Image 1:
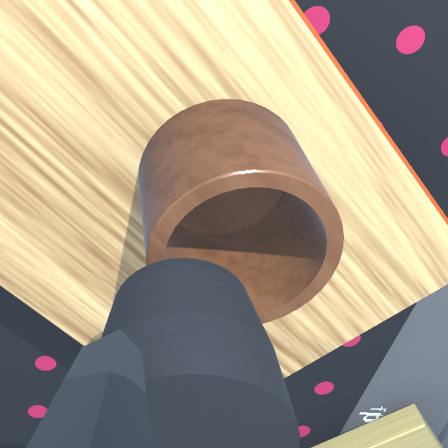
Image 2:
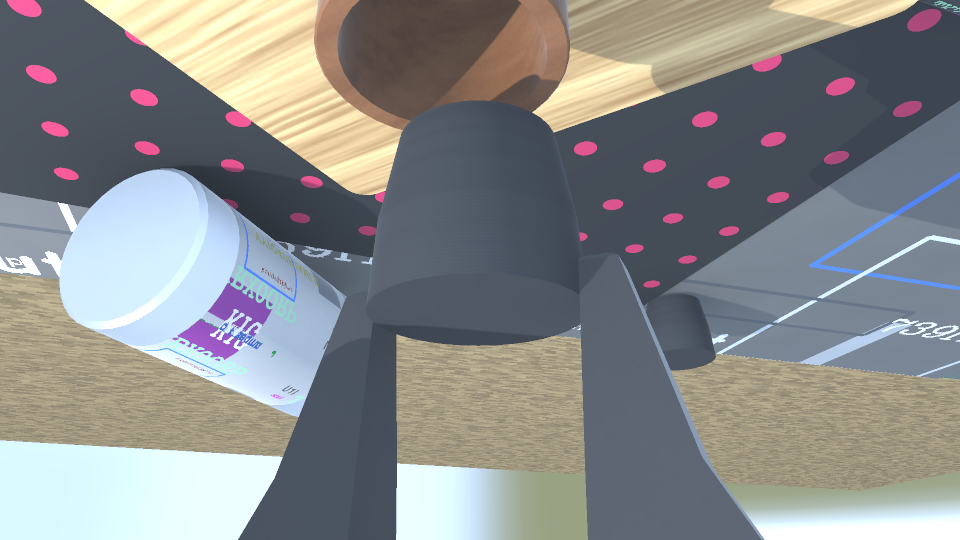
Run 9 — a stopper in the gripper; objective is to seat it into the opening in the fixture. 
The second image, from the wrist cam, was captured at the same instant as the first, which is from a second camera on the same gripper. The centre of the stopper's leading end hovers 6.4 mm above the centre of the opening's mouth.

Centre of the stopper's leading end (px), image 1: (181, 310)
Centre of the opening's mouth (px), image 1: (245, 257)
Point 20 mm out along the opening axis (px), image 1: (267, 326)
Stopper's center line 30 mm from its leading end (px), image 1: (188, 442)
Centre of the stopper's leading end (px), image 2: (477, 147)
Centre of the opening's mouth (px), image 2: (442, 59)
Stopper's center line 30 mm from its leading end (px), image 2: (477, 308)
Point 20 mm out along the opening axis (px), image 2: (439, 162)
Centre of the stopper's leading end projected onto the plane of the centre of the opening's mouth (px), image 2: (477, 119)
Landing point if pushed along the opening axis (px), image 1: (178, 289)
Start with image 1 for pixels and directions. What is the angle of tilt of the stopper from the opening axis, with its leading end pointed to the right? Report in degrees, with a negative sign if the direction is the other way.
4
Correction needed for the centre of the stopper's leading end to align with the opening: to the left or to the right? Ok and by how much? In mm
Right, 15.2 mm
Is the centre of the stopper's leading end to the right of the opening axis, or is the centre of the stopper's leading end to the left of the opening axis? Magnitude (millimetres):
Left, 15.2 mm
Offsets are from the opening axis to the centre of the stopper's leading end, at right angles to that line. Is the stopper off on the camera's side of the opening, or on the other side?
the other side
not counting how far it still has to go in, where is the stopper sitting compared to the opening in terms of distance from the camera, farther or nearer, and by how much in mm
farther, 4.8 mm
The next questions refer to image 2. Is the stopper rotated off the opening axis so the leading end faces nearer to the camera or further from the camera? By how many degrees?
Nearer, 4 degrees
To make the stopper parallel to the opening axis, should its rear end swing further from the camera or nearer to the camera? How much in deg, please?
Nearer, 4 degrees
